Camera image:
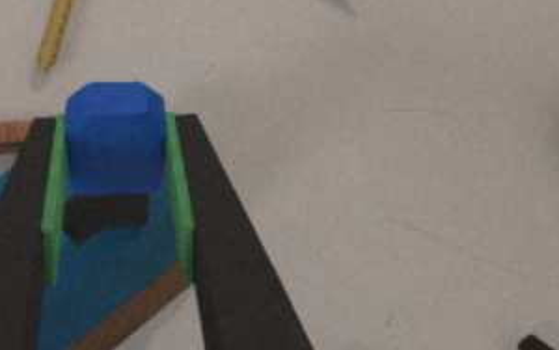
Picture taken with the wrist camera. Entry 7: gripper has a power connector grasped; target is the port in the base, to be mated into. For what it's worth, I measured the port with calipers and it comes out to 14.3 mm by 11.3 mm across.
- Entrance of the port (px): (87, 212)
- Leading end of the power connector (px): (117, 207)
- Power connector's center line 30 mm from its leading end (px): (115, 127)
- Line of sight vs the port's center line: 31 degrees
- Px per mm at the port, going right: 4.3
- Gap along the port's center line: 1.3 mm
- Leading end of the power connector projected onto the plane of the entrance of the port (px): (117, 210)

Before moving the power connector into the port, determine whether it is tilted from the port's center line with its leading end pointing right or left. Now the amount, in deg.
0 degrees

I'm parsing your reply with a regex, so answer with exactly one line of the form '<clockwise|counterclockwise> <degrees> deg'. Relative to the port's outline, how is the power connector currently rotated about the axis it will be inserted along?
clockwise 38 deg

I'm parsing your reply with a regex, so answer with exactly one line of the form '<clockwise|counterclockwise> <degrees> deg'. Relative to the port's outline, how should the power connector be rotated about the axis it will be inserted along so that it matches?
counterclockwise 38 deg

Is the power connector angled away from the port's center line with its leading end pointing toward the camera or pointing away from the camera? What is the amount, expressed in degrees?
0 degrees

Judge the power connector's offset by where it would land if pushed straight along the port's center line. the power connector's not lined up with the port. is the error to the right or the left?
to the right

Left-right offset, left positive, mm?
-7.1 mm

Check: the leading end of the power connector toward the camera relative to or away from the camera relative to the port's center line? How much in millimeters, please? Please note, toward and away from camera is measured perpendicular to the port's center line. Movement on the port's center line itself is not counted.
Away, 0.2 mm
